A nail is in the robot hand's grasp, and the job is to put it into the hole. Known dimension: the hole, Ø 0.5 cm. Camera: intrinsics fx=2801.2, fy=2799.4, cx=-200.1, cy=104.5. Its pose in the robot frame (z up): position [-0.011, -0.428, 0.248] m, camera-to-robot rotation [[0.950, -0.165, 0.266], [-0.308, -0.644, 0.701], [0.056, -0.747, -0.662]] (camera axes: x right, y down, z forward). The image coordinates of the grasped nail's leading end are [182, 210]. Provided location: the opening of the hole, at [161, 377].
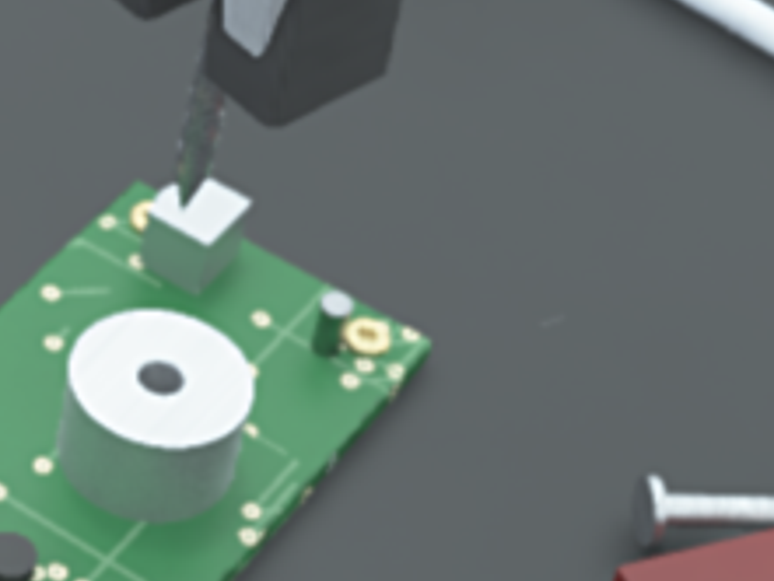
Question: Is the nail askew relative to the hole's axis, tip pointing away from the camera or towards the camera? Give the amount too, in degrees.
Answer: 1° away
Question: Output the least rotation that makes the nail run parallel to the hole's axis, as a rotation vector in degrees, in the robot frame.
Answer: [-2, 0, 0]
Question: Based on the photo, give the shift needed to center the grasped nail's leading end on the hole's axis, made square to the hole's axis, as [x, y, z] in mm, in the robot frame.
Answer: [4.2, 4.5, 0.0]
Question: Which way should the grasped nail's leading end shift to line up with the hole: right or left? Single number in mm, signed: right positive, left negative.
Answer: 1
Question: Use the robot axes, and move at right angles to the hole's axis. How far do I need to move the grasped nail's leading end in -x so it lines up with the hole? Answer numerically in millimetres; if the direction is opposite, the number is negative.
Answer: -4
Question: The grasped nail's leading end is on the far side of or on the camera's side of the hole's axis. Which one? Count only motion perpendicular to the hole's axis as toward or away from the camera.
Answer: Camera's side
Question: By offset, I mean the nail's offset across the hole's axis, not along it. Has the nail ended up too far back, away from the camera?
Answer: No
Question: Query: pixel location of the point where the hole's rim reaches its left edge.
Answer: [137, 371]
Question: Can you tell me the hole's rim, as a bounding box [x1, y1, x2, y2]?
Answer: [137, 359, 185, 395]
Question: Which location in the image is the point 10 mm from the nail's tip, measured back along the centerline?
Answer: [200, 132]
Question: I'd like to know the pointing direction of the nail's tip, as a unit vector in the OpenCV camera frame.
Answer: [-0.07, 0.73, 0.68]
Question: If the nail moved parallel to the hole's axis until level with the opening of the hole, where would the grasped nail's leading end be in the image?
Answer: [140, 417]
